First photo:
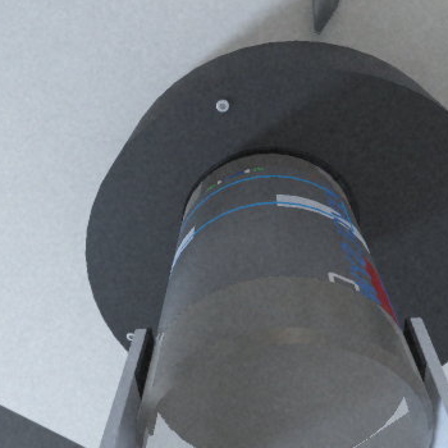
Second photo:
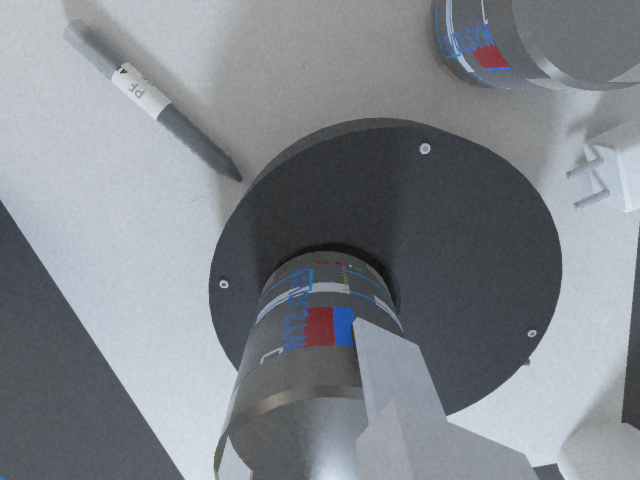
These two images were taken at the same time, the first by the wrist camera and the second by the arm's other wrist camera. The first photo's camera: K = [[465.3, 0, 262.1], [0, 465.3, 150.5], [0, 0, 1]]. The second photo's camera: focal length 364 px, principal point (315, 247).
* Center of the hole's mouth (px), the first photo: (270, 227)
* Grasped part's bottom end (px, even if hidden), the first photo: (267, 228)
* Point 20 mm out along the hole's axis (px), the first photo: (272, 259)
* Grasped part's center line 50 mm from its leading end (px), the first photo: (275, 323)
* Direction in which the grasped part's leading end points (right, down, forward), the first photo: [-0.04, -0.39, 0.92]
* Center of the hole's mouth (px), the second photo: (331, 304)
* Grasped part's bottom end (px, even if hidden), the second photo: (325, 309)
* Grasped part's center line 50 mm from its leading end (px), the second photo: (327, 383)
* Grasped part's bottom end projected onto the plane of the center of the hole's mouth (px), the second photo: (324, 304)
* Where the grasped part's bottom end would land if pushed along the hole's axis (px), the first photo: (267, 221)

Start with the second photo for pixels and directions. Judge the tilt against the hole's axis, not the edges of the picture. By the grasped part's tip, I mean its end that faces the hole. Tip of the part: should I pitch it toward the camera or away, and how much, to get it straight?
Toward, 2°

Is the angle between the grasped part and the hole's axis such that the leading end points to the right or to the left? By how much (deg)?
0°

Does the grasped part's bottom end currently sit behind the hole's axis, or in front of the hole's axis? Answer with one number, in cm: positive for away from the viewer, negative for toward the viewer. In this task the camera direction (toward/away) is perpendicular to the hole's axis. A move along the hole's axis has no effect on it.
-0.06
